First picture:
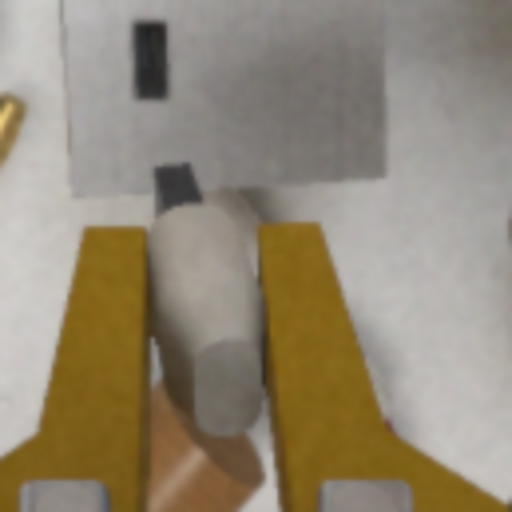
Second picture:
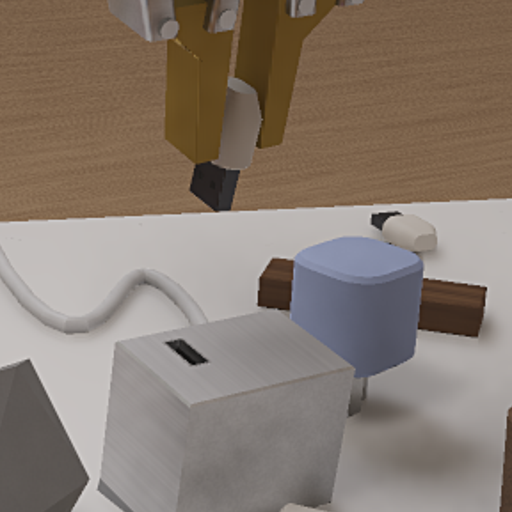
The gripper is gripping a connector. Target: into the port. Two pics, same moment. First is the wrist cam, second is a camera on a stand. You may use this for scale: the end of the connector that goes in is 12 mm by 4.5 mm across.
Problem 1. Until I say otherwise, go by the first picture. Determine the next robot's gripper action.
Tilt the connector's back end 5° left and 3° closer to the camera, pivoting on its tip. Shift the connector 1.2 mm closer to the camera. Then slide it straight in.
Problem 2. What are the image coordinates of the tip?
[173, 209]
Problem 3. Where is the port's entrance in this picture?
[151, 60]
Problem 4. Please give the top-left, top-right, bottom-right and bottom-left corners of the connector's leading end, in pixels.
[152, 165], [190, 161], [193, 252], [157, 256]
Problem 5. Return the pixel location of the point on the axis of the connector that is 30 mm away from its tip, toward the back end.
[227, 387]
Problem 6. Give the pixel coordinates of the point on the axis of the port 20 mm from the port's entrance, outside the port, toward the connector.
[160, 117]
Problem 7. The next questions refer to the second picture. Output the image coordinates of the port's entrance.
[186, 352]
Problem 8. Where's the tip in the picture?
[209, 201]
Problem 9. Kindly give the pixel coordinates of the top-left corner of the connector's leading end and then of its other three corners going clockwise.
[188, 190], [203, 189], [230, 211], [215, 212]
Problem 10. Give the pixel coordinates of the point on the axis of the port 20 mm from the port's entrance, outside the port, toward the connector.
[196, 281]
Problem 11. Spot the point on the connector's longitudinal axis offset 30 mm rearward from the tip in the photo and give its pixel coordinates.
[237, 85]
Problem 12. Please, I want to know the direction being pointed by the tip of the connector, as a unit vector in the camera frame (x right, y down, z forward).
[-0.22, 0.88, 0.41]
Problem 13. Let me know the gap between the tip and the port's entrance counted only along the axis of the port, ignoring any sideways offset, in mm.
42.4 mm
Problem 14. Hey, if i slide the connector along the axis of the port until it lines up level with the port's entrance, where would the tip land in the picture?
[189, 354]
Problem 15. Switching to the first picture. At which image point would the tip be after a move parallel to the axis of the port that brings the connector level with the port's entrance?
[150, 67]
